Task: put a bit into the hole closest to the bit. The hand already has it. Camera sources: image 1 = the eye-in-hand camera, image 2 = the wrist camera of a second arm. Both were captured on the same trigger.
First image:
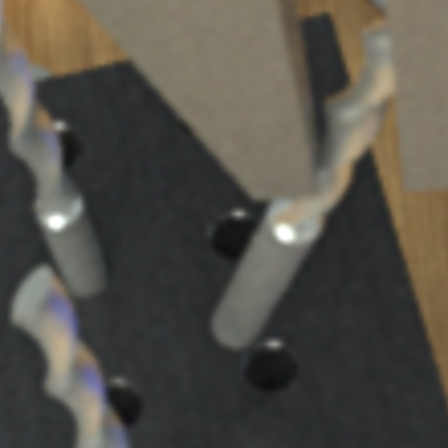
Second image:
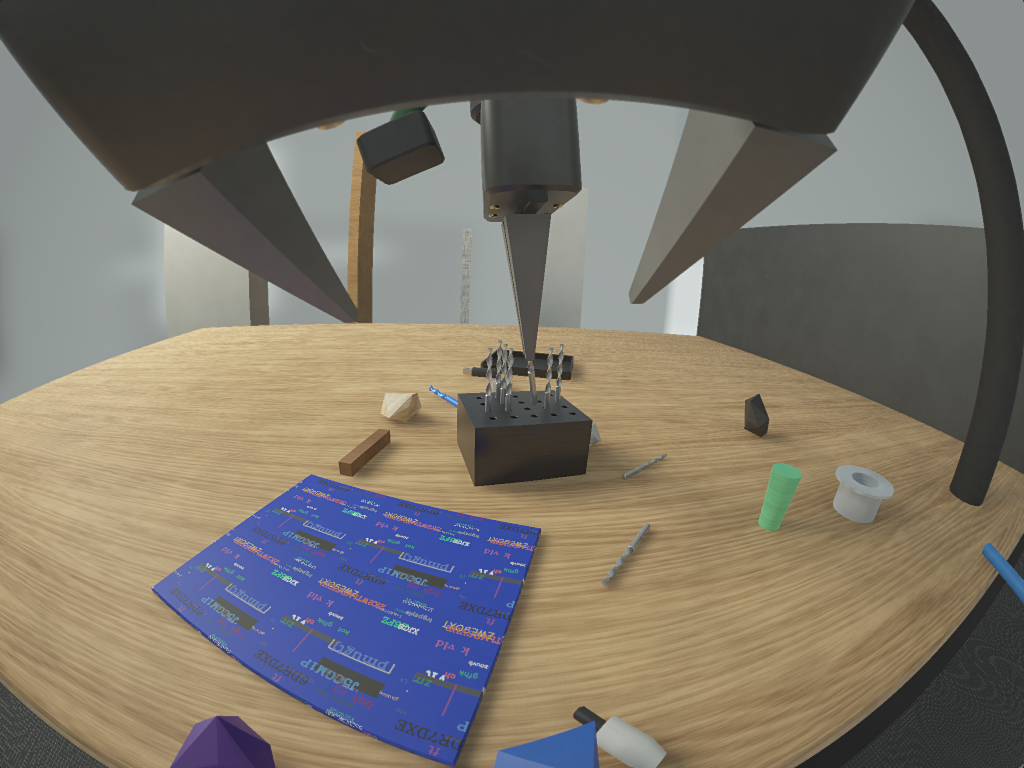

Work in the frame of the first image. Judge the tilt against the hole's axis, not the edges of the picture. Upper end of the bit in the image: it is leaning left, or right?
right
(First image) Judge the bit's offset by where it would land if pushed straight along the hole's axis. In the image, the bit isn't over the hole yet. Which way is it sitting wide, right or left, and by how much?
Left, 2 mm
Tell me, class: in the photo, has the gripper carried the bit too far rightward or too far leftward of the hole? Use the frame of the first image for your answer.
It has carried it too far leftward.
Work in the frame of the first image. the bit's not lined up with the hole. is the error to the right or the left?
to the left
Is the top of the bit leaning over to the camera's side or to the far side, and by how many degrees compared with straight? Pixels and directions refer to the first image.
To the camera's side, 14 degrees.
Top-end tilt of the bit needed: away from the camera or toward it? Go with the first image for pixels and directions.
The top end needs tilting 14° away from the camera.
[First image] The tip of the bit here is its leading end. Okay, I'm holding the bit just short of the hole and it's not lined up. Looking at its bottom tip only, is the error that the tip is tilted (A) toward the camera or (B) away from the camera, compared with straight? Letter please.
B
